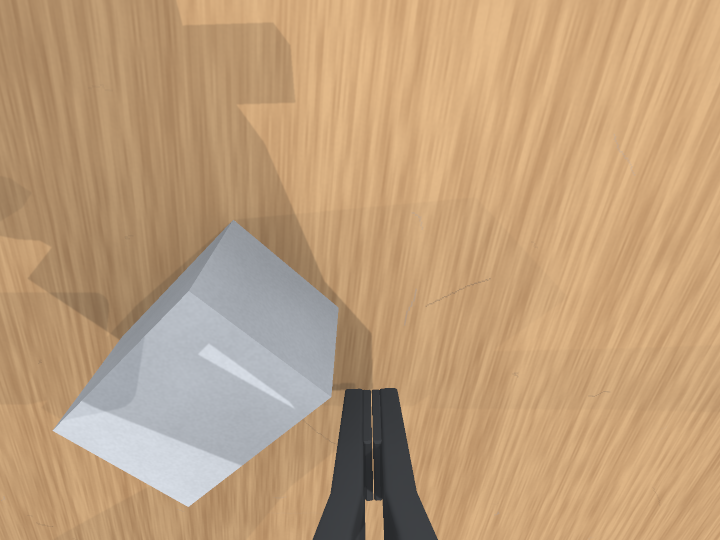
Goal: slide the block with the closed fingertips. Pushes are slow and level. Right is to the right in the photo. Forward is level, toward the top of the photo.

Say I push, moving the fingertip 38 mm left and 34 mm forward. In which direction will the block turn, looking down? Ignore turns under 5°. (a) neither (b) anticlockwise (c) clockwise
b
